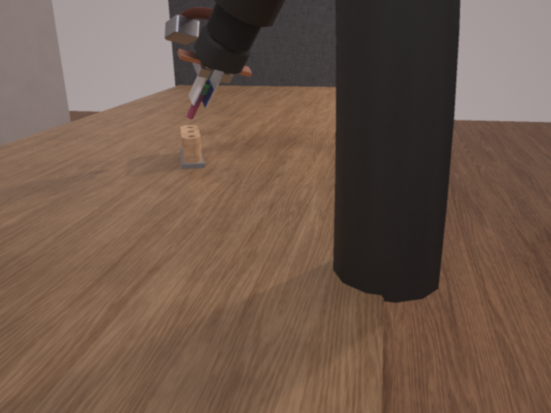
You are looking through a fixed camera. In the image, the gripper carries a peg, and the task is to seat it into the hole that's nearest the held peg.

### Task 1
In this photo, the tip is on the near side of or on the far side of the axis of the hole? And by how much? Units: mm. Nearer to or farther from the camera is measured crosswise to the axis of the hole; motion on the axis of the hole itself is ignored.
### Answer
Unclear from this view: somewhere between 9 mm to the near side and 18 mm to the far side. A closer look or another angle would help.

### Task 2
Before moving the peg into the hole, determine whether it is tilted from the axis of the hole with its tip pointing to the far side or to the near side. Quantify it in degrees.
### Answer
25.7° to the far side

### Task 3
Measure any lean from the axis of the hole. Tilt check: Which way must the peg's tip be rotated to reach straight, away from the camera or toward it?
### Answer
The tip must be rotated 25.7° toward the camera.

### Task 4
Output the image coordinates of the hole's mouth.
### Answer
[190, 131]

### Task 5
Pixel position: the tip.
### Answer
[189, 117]

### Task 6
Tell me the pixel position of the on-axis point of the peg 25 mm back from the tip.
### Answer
[196, 102]

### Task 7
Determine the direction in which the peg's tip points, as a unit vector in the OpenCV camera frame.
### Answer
[-0.46, 0.66, 0.59]

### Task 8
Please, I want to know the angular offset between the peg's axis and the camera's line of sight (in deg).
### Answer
57.5

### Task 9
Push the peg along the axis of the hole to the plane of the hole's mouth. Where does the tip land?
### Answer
[190, 131]
